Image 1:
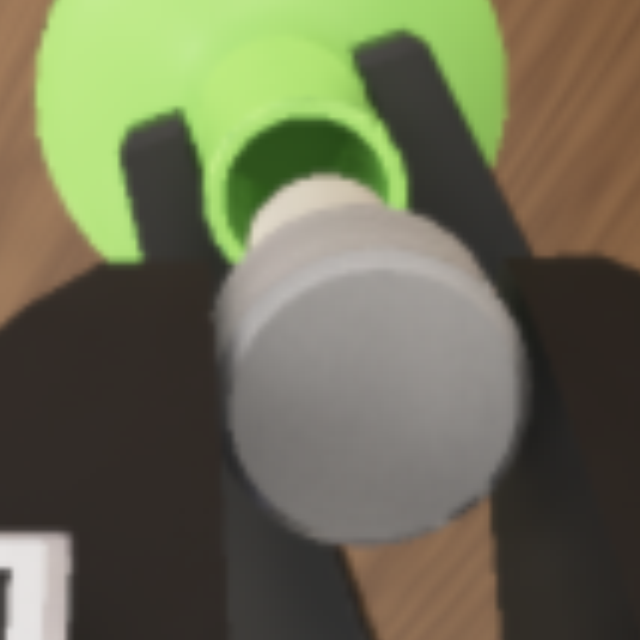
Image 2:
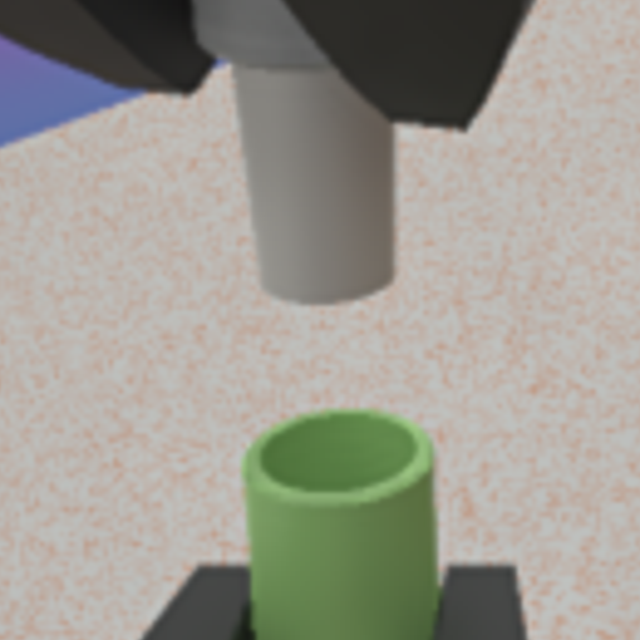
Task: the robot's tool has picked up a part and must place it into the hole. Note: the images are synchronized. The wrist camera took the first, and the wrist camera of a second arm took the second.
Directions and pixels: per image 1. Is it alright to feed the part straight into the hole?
Yes. It's lined up and straight, so slide it straight in.
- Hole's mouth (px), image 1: (306, 196)
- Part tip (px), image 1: (324, 251)
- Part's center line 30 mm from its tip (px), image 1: (367, 383)
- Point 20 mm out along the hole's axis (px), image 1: (327, 259)
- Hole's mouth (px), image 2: (338, 451)
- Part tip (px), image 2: (327, 276)
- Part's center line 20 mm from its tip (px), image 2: (314, 59)
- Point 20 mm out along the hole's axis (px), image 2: (326, 251)
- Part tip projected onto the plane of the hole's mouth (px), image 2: (338, 451)
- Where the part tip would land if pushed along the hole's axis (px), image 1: (306, 196)
